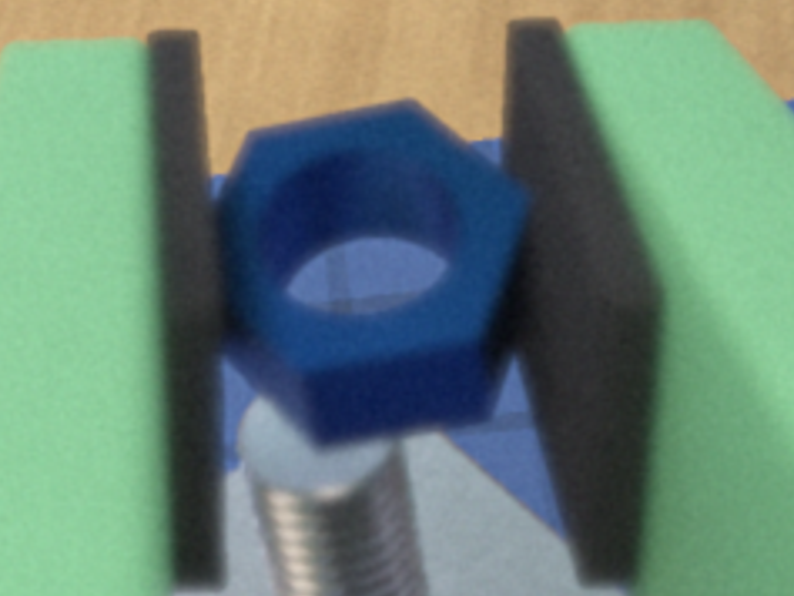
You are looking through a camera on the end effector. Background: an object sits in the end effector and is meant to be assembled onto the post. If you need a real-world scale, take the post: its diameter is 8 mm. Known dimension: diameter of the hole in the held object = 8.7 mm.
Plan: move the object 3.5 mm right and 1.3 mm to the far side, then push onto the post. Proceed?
No. That move goes the wrong way. Tilt the object's top 10.2° to the far side, pivoting on its bottom. Move the object 3.5 mm left and 1.3 mm to the far side. Then guide it straight on.
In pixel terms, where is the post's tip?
(318,430)
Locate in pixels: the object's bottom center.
(374,316)
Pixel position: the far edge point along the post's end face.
(308,370)
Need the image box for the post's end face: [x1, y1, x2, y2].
[238, 369, 399, 494]
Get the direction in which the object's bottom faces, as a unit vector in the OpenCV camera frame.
[0.24, 0.68, 0.70]
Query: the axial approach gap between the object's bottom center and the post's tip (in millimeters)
8.4
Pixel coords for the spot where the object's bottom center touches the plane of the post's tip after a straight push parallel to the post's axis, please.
(395,440)
